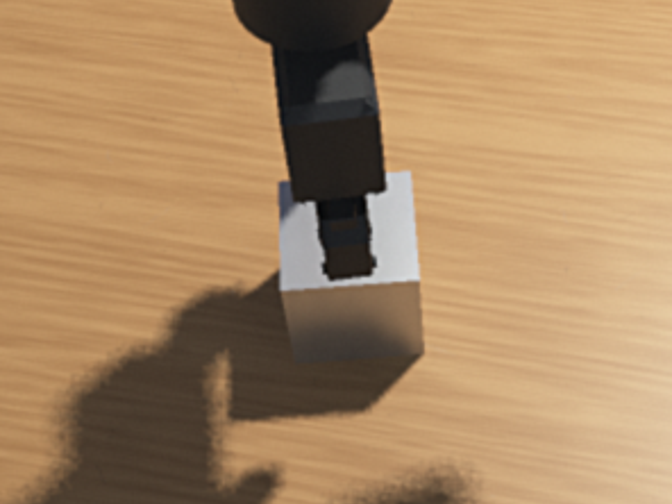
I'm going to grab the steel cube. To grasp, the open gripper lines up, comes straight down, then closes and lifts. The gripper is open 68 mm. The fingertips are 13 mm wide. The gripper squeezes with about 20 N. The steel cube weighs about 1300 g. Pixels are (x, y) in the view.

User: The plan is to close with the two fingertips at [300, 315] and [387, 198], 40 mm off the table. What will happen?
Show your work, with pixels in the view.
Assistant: Way in: a finger hits the steel cube at [282, 288].
Answer: A finger hits the steel cube on the way in.
